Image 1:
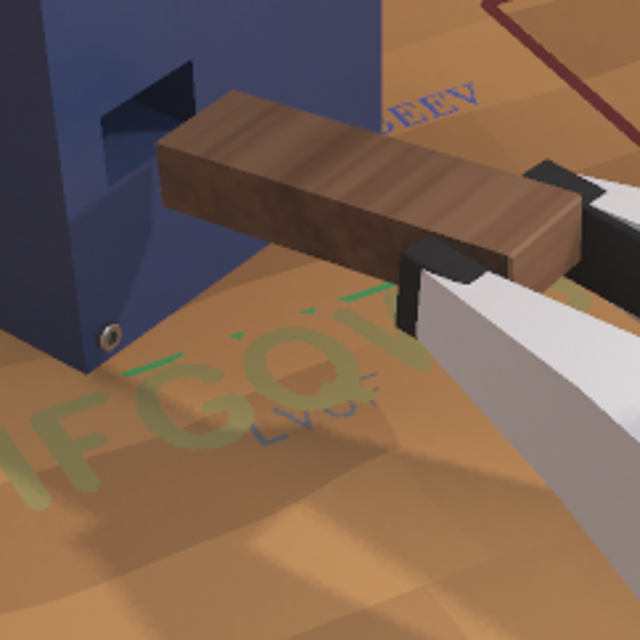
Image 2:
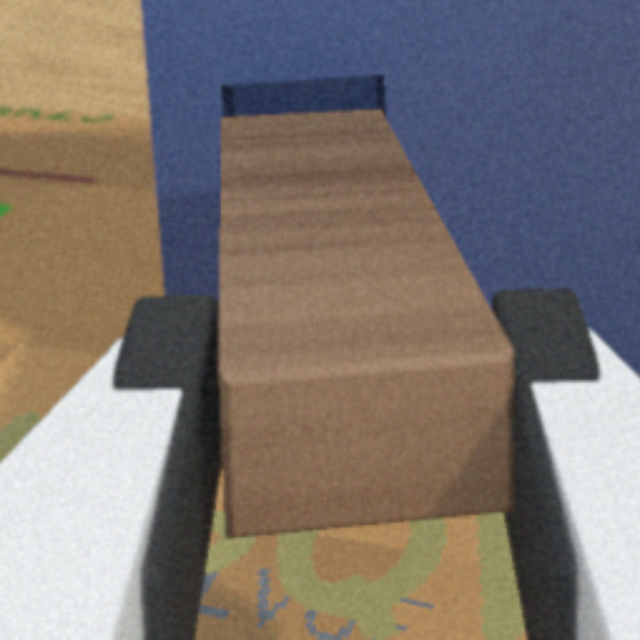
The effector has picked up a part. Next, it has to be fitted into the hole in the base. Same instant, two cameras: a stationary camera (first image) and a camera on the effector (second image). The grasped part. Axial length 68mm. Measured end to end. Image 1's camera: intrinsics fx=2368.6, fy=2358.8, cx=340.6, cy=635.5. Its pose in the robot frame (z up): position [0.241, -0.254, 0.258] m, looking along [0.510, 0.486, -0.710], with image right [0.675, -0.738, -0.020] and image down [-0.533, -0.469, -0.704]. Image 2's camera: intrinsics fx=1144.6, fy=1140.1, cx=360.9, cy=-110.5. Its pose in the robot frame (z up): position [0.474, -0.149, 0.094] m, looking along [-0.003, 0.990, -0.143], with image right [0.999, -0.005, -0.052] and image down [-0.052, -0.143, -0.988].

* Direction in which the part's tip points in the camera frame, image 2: [-0.12, -0.06, 0.99]
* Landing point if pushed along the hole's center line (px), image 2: (301,128)
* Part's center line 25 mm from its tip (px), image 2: (318,227)
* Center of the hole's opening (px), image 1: (150,123)

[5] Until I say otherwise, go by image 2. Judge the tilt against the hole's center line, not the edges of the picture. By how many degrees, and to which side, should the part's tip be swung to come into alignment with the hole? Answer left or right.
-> 3.7 degrees, right
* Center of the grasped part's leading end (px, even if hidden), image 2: (302,157)
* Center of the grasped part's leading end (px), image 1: (195,146)
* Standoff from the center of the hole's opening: 10 mm
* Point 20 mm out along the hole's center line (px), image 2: (306,186)

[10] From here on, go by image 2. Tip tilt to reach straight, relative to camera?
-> 4.4° toward the camera.

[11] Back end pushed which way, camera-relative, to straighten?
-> Away from the camera.
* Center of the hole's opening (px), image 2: (305,127)
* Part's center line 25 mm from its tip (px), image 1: (318,186)
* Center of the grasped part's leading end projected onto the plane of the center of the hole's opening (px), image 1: (147,125)
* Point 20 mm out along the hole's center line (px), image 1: (241,165)
